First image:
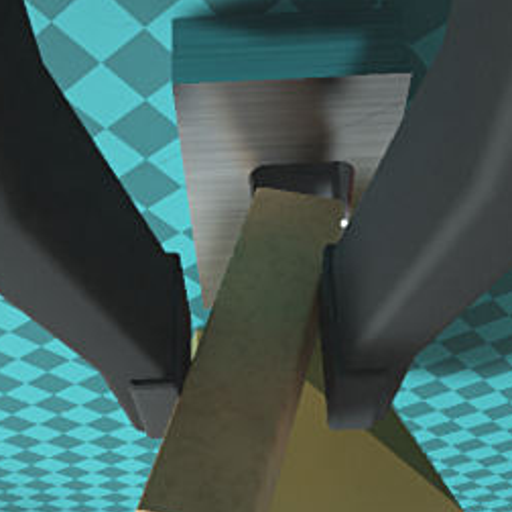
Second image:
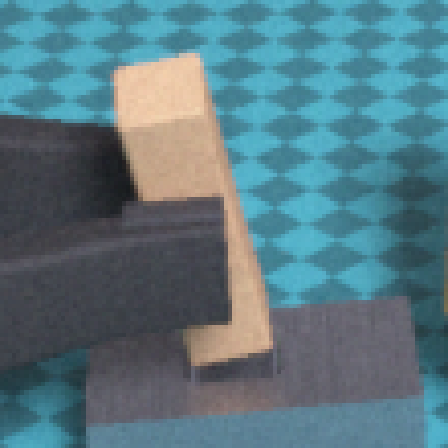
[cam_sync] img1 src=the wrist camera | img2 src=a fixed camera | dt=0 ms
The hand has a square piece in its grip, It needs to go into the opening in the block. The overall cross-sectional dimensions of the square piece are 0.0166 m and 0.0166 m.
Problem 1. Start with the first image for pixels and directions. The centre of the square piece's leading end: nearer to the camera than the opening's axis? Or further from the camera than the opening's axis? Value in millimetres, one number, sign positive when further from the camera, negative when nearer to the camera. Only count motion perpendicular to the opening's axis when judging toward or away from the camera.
-0.3
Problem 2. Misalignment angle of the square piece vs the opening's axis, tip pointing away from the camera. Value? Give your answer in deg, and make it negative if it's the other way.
+10
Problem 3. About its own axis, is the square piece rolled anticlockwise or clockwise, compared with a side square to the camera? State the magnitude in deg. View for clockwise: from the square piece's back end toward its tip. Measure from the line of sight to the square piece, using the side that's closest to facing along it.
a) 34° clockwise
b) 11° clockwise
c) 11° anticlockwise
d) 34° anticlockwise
c
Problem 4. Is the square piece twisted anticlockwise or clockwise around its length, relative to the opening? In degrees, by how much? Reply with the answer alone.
0°
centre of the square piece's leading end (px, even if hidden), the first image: [299, 224]
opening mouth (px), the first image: [300, 199]
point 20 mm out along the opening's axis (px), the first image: [307, 285]
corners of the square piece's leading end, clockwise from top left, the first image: [261, 187], [340, 200], [334, 259], [261, 246]
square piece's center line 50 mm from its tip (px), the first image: [229, 442]
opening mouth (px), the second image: [232, 354]
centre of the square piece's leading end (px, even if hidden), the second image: [229, 329]
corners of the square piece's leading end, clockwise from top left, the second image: [190, 309], [262, 295], [269, 349], [195, 365]
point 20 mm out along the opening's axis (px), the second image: [226, 268]
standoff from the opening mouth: 6.3 mm
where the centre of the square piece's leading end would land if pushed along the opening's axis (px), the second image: [231, 356]
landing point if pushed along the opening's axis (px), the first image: [296, 198]
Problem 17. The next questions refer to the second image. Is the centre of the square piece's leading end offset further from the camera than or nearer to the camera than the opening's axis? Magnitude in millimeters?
nearer, 0.7 mm
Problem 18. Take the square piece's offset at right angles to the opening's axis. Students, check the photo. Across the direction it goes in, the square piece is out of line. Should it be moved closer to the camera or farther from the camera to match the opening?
Farther
